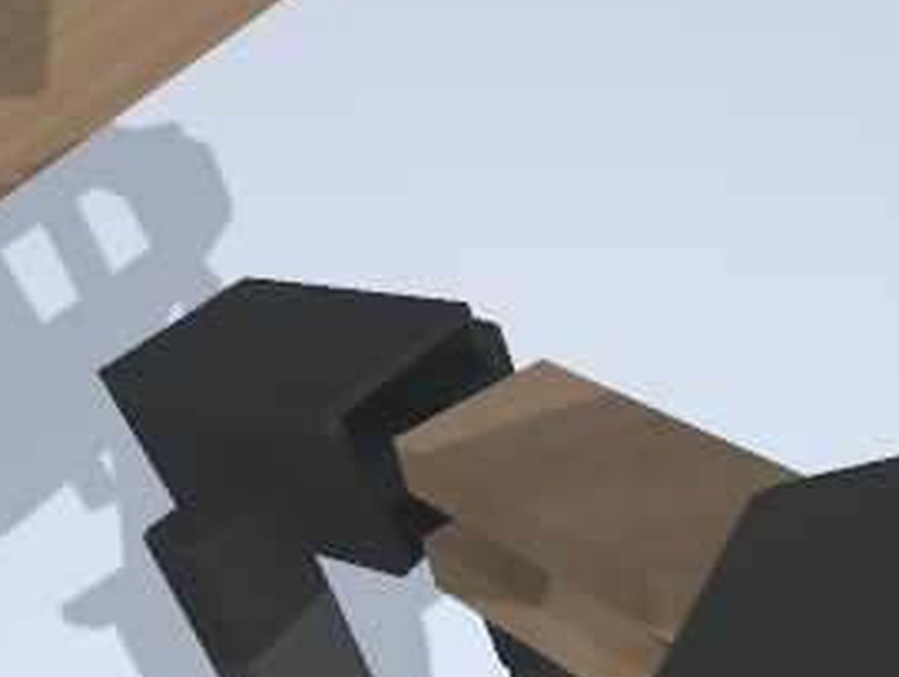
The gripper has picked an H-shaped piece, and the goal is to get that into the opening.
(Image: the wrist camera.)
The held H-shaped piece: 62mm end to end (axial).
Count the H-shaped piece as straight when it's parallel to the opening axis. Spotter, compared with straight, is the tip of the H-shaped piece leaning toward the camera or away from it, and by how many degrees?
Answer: Away from the camera, 2°
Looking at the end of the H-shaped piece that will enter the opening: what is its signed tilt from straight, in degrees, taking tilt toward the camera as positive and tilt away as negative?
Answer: -2°
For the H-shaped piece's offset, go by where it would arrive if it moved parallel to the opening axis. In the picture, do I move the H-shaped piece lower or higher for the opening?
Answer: Move it higher in the picture.
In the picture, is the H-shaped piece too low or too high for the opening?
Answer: It's too low in the picture.
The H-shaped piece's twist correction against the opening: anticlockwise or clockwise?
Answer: The twist correction is anticlockwise.
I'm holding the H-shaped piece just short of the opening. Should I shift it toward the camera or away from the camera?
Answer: I should shift it away from the camera.
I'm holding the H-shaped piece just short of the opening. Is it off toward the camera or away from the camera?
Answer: It's off toward the camera.
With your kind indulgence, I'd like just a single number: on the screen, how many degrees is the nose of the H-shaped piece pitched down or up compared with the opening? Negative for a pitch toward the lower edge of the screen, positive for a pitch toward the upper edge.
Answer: +11°
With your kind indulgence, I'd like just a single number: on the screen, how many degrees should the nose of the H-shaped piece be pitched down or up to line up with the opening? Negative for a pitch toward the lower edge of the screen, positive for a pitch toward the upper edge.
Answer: -11°
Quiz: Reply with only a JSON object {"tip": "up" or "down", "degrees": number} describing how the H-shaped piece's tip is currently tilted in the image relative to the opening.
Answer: {"tip": "up", "degrees": 11}
